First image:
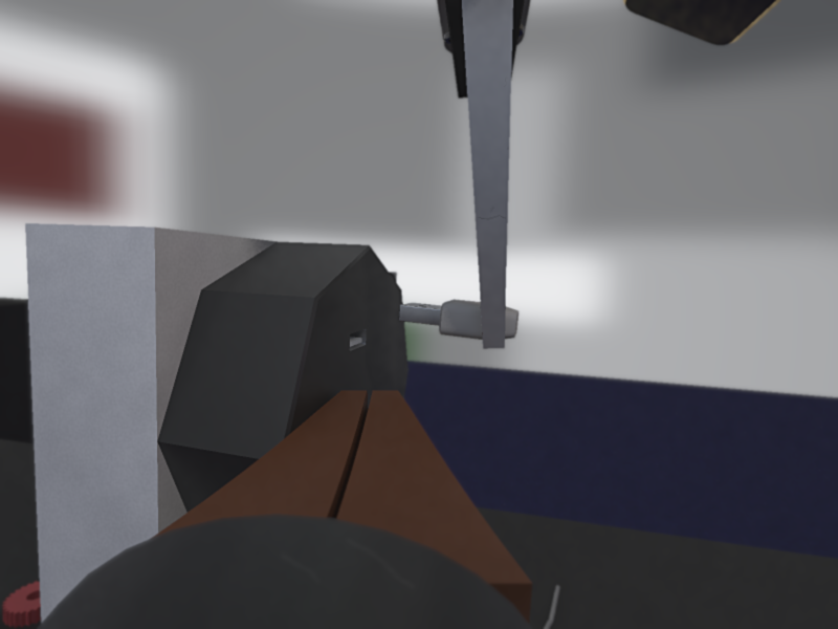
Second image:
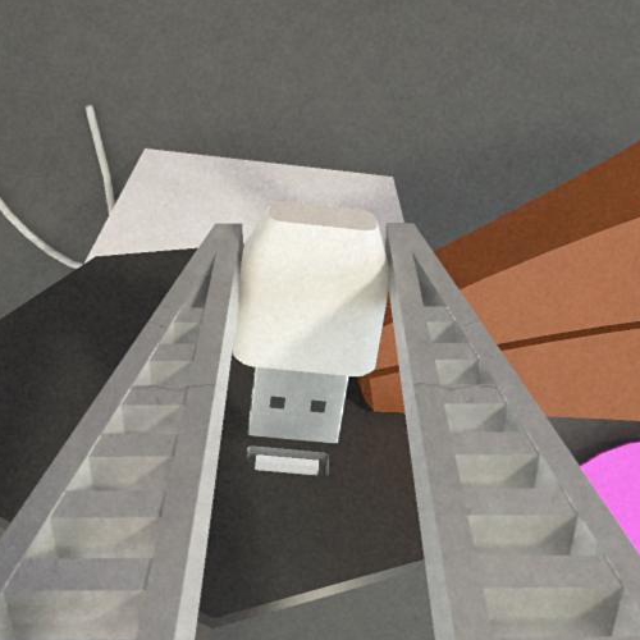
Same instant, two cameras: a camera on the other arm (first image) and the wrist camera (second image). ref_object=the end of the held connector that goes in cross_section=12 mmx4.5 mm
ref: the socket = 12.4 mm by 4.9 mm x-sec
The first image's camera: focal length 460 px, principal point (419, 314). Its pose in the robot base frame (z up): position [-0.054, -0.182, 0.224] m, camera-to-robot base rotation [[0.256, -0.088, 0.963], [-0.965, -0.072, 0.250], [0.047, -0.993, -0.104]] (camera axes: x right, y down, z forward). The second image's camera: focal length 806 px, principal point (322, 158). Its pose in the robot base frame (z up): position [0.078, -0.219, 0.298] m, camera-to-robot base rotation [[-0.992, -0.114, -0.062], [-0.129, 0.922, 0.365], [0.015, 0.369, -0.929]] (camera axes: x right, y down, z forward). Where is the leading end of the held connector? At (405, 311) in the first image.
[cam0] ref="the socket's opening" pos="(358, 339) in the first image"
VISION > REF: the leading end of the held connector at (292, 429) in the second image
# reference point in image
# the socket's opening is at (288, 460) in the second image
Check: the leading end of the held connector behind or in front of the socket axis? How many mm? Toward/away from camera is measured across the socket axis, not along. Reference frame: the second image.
9 mm in front
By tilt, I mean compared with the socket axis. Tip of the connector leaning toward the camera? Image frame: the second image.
Yes
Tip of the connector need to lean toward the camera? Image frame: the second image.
No
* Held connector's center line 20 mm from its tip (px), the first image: (474, 319)
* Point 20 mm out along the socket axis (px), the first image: (424, 345)
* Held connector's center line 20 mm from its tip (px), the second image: (311, 298)
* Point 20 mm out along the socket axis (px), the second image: (304, 350)
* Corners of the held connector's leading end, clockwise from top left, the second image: (249, 414), (336, 423), (337, 444), (247, 436)
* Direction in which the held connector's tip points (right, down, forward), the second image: [-0.13, 0.94, 0.33]
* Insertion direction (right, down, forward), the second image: [-0.13, 0.92, 0.36]
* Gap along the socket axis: 14 mm
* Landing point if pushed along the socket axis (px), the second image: (281, 507)
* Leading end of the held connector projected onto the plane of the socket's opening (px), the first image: (360, 307)
